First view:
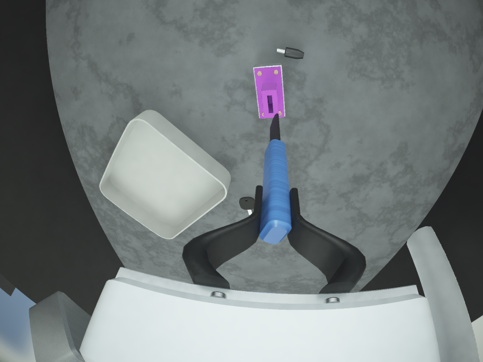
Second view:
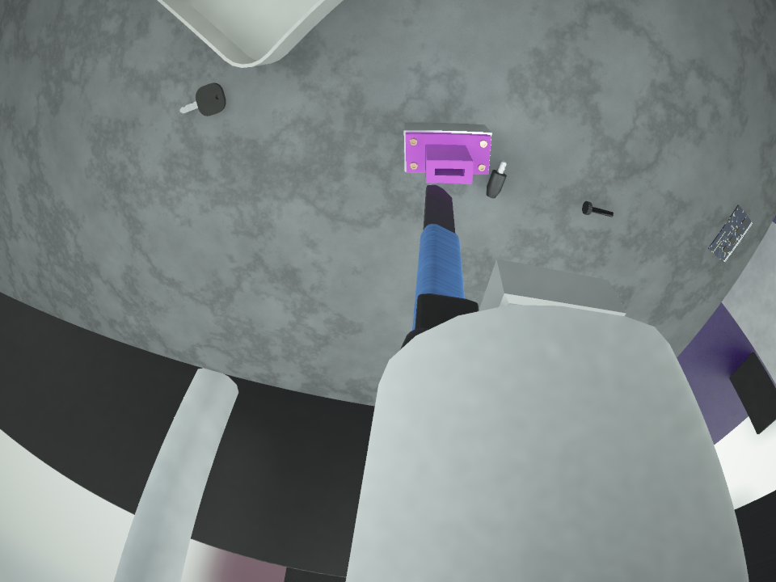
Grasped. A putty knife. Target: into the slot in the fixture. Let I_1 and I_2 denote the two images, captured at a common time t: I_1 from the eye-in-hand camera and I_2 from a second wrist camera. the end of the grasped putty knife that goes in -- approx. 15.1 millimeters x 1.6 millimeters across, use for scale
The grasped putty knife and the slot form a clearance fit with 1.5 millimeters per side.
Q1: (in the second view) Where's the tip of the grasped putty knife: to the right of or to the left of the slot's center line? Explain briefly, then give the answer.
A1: Tip at (438, 187), slot at (449, 172)
Gap along the axis ≈ 17.6 mm
Pushed straight in, it lands at (437, 176)
Its miss has a component of 12.8 px left
Scale that way ≈ 1.66 px/mm
Offset = 12.8 / 1.66 = 7.7 mm
So: Left
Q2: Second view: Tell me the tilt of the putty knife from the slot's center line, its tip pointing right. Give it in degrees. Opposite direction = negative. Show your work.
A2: Tip at (438, 187)
50 mm back along its center line: (439, 230)
If it were straight, that would be at (444, 230)
The difference has a component of 4.7 px left
At about 2.3 px/mm, that's 4.7 / 2.3 = 2.0 mm
Its tail end leans asin(2.0 / 50) = 2° that way, so its tip points right
So: 2
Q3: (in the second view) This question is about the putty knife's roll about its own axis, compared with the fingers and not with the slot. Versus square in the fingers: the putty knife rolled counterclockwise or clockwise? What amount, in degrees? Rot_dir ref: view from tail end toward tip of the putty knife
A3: Clockwise, 19°
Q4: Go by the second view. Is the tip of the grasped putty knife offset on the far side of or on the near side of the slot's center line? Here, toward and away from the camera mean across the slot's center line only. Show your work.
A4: The second view: tip at (438, 187), slot at (449, 172)
The first view: tip at (274, 117), slot at (270, 104)
Let g be the gap along the axis, d the offset away from the second view's camera, and s the offset to the right in the second view
s ≈ -7.7 mm
In the second view it looks 7.0 mm out along the axis: 0.34 g + 0.94 d + 0.05 s = 7.0
In the first view it looks 11.7 mm out along the axis: 0.29 g - 0.29 d - 0.91 s = 11.7
Solving: g = 17.7 mm, d = 1.5 mm
So: Far side
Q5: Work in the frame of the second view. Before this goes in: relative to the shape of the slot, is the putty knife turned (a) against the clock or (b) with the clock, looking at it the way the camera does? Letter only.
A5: b
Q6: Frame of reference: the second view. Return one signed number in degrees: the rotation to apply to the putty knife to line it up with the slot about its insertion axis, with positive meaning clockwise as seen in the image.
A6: -27
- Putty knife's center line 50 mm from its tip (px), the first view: (274, 144)
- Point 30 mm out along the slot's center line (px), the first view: (270, 114)
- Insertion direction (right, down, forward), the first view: [0.11, -0.59, 0.80]
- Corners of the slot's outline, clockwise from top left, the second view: (434, 168), (464, 169), (464, 176), (434, 175)
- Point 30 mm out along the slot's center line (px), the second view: (454, 191)
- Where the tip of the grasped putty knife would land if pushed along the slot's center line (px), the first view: (273, 111)
